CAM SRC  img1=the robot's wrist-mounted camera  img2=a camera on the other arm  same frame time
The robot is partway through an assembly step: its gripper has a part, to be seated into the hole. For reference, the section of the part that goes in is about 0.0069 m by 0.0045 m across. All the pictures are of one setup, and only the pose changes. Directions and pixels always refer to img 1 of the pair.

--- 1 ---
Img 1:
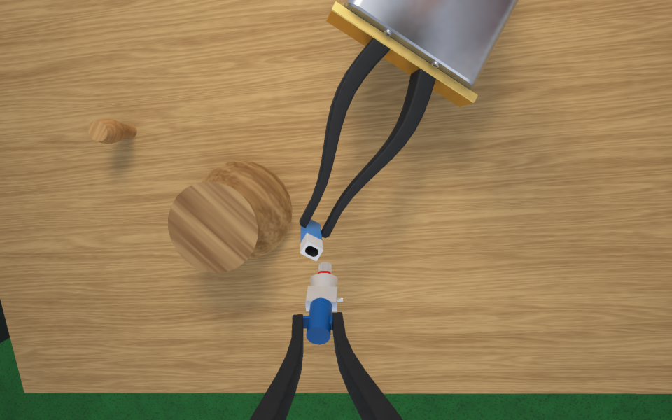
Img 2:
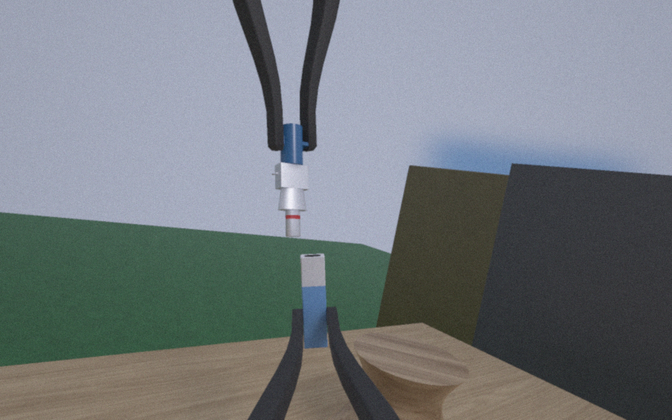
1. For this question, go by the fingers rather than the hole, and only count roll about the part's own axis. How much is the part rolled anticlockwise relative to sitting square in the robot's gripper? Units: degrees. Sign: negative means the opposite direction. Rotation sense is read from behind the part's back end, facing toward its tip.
+1
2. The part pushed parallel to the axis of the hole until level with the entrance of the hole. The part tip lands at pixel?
[324, 258]

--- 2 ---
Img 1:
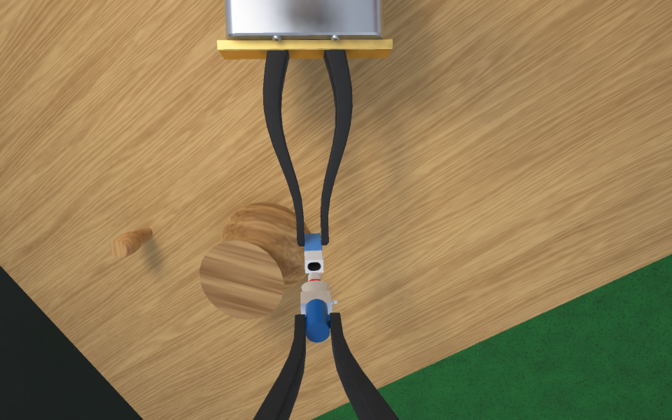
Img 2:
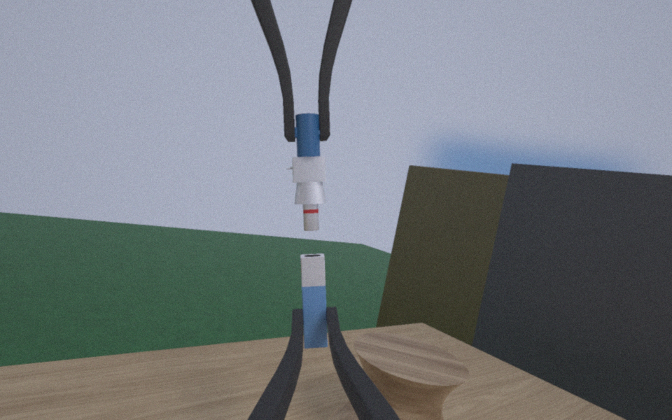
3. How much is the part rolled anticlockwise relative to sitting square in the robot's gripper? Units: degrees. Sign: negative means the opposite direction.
0
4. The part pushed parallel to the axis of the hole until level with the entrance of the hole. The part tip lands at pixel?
[314, 266]

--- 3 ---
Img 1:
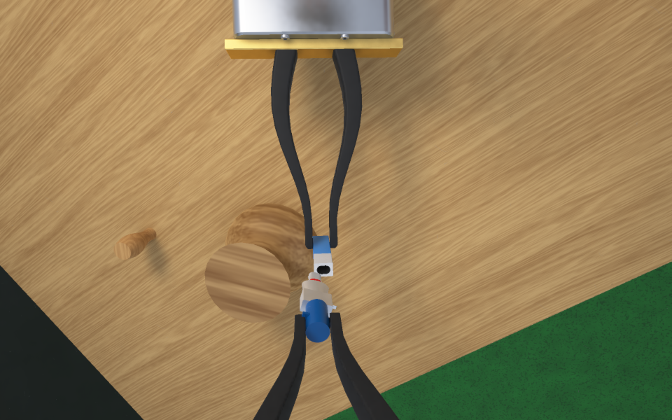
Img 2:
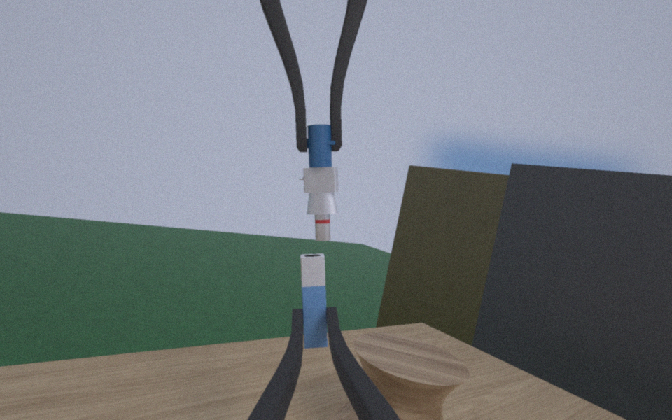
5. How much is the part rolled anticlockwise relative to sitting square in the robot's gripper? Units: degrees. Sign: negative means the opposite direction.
-17
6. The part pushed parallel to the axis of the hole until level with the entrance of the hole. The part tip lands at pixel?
[314, 270]
